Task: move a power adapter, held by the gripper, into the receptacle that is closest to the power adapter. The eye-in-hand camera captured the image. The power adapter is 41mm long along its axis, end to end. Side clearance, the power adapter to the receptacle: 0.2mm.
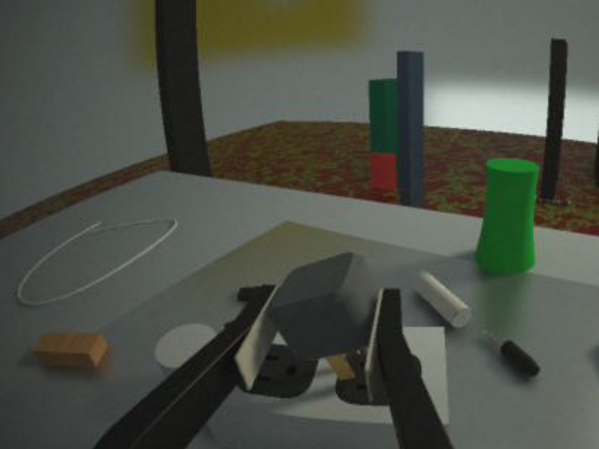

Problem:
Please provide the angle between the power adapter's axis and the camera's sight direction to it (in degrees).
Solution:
53 deg

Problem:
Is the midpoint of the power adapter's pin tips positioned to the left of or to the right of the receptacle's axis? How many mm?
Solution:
Left, 5.8 mm

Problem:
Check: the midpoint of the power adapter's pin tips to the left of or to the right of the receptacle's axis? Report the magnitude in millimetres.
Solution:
Left, 5.8 mm

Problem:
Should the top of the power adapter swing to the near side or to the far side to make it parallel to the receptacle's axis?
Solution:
Near side

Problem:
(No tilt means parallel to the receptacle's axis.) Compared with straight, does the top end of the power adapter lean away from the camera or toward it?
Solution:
away

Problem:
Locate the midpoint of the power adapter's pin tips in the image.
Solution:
(362, 364)

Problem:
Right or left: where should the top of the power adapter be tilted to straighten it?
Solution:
right

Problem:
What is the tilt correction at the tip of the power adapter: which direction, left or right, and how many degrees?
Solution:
Left, 18°

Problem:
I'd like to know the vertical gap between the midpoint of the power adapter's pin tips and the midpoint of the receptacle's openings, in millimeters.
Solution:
6.6 mm

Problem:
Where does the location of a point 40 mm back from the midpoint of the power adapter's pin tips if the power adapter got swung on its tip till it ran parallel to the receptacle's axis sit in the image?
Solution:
(351, 277)

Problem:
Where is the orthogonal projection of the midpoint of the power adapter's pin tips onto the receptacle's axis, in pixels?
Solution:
(377, 364)

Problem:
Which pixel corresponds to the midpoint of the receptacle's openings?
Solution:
(379, 376)

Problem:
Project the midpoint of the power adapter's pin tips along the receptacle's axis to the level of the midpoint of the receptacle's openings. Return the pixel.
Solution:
(364, 375)
